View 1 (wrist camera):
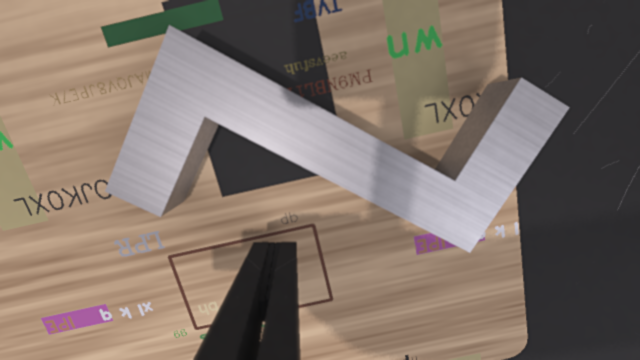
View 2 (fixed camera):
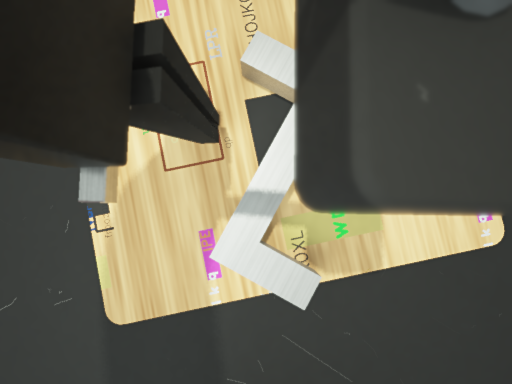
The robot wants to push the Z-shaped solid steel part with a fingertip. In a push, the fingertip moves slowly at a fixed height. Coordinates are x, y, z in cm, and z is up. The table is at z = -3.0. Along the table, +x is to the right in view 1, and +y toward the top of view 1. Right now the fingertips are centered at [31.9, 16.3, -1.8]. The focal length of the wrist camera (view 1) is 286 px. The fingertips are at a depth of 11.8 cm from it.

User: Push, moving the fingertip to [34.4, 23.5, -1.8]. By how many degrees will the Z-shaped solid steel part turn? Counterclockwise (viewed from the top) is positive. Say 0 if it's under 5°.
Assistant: -15
